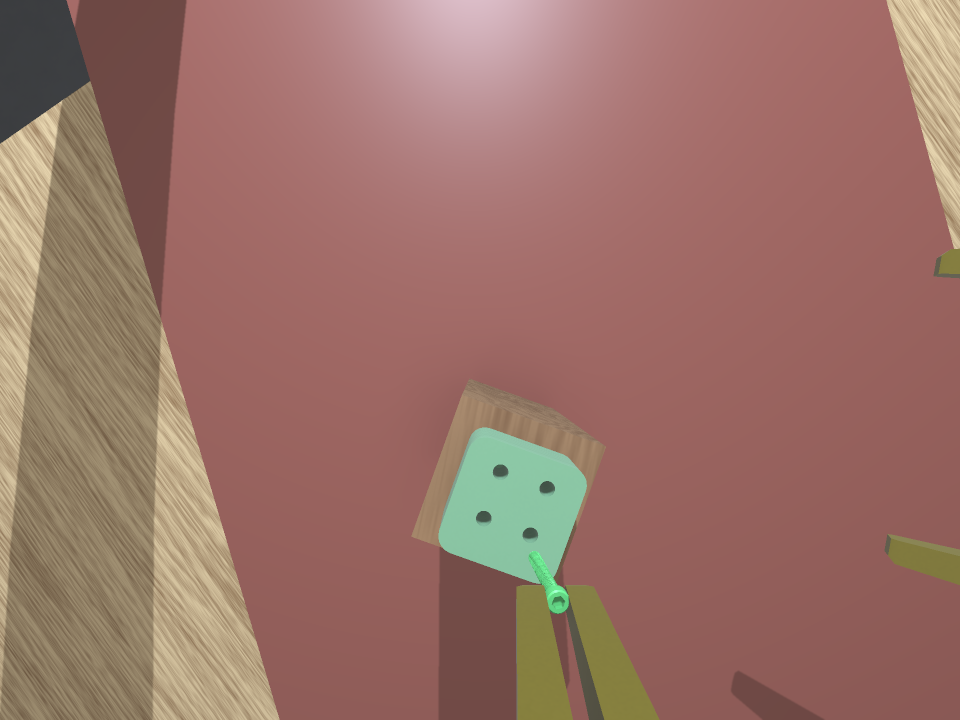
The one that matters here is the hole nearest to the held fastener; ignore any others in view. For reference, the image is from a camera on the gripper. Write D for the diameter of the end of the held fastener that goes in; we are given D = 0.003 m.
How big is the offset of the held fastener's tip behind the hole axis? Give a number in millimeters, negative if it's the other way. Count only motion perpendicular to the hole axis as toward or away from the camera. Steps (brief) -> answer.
Tip at (534, 557), hole at (530, 535)
Gap along the axis ≈ 15.8 mm
Pushed straight in, it lands at (527, 533)
Its miss has a component of 2.1 px toward the viewer
Scale that way ≈ 3.72 px/mm
Offset = 2.1 / 3.72 = 0.6 mm
=> -0.6

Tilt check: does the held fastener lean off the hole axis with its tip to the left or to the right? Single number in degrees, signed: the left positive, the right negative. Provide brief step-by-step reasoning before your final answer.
Tip at (534, 557)
20 mm back along its center line: (554, 594)
If it were straight, that would be at (545, 596)
The difference has a component of 9.5 px to the right
At about 5.07 px/mm, that's 9.5 / 5.07 = 1.9 mm
Its back end leans asin(1.9 / 20) = 5° that way, so its tip points to the left
=> 5

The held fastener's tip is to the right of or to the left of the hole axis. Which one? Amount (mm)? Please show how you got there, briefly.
Tip at (534, 557), hole at (530, 535)
Gap along the axis ≈ 15.8 mm
Pushed straight in, it lands at (527, 533)
Its miss has a component of 1.9 px to the left
Scale that way ≈ 3.74 px/mm
Offset = 1.9 / 3.74 = 0.5 mm
=> Left, 0.5 mm

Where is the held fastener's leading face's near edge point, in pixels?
(532, 551)

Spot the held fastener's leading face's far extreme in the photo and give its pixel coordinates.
(535, 562)

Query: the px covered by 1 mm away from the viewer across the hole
3.7

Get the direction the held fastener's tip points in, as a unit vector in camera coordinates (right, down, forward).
[-0.09, 0.00, 1.00]

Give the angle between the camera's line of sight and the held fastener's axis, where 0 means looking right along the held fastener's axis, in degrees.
23°

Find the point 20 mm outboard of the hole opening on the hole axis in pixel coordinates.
(539, 565)

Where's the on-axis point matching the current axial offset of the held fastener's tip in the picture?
(537, 558)

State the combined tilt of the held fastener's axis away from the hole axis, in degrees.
5°

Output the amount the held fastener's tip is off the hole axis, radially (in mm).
0.8 mm
